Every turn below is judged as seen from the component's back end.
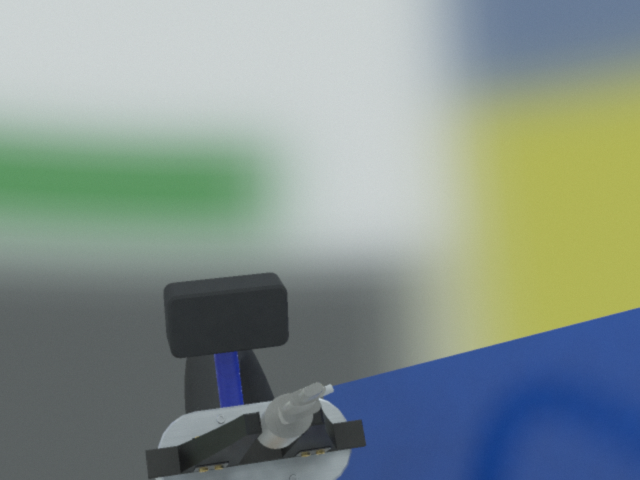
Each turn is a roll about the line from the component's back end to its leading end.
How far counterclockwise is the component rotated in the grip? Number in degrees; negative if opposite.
-15
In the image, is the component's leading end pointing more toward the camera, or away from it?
Toward
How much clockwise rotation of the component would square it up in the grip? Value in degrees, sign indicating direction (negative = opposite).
-15
